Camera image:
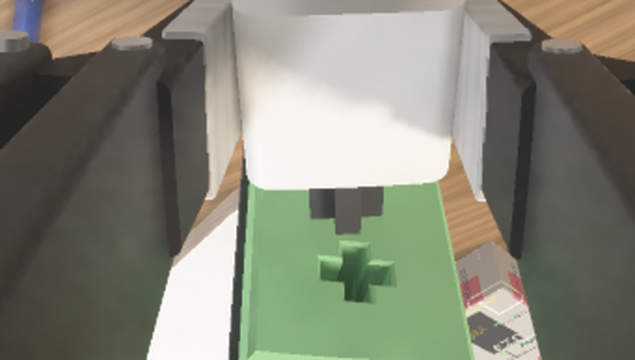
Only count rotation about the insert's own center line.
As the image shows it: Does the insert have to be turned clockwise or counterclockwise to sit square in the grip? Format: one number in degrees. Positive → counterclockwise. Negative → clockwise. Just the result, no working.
-4
